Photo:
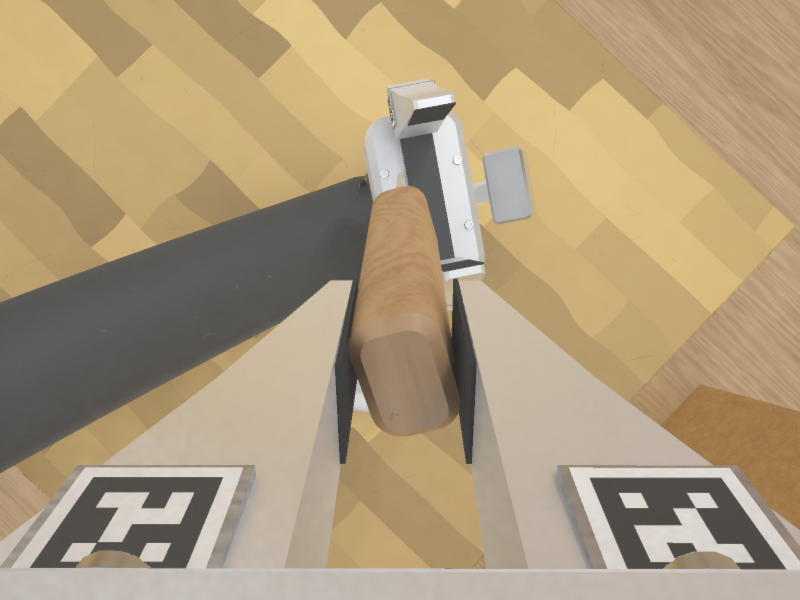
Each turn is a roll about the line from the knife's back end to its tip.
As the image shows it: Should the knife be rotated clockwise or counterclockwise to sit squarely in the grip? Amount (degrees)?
clockwise, 15°

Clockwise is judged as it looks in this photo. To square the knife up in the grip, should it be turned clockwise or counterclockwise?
clockwise

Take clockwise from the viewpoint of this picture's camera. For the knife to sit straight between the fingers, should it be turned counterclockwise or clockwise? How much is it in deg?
clockwise, 15°
